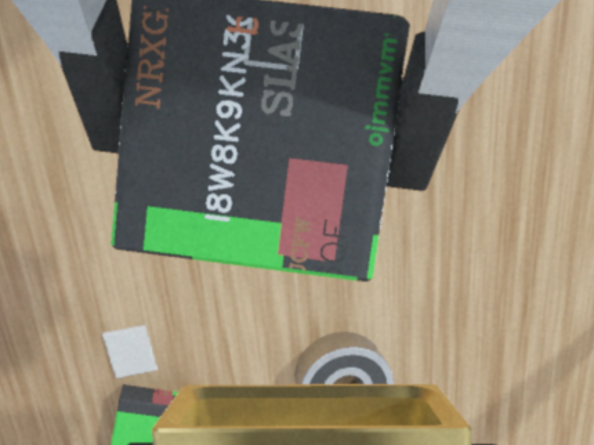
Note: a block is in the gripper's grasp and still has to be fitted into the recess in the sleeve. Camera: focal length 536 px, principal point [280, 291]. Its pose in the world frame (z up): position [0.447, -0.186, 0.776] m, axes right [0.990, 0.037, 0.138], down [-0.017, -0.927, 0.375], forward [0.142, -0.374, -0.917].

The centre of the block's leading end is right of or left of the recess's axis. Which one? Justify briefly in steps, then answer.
Leading end at [244, 262], recess at [309, 403]
Gap along the axis ≈ 22.5 mm
Pushed straight in, it lands at [248, 404]
Its miss has a component of 60.9 px left
Scale that way ≈ 6.32 px/mm
Offset = 60.9 / 6.32 = 9.6 mm
Answer: Left

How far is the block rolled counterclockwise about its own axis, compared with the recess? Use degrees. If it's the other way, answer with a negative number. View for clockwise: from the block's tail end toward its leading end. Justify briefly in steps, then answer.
Across its leading end, its midline runs from [125, 247] to [365, 278]
Matched to the recess, that would run from [125, 247] to [365, 278]
So it's rolled about 0°
Answer: 0

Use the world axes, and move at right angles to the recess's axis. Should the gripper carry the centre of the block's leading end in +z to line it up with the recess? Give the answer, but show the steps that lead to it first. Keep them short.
Move right ≈ 9.6 mm, along [0.99, 0.05, 0.12]
Move away from the camera ≈ -0.2 mm, along [0.13, -0.25, -0.96]
z: 9.6 × 0.12 + -0.2 × -0.96 = 1.3 mm
Answer: Yes

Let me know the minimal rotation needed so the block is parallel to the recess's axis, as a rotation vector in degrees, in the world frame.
[-1, 2, 8]

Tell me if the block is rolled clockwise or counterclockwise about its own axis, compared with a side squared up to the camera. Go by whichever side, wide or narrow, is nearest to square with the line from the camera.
Clockwise

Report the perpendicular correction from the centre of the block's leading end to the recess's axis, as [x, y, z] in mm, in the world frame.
[9.5, 0.6, 1.4]

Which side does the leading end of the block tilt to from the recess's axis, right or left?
Left

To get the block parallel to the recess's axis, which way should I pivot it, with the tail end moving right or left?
Left

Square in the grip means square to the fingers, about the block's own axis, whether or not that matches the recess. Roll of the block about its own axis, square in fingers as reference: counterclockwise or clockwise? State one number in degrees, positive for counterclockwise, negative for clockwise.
0
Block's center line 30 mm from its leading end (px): [268, 58]
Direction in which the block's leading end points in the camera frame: [-0.12, 0.98, 0.13]
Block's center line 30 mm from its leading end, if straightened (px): [238, 56]
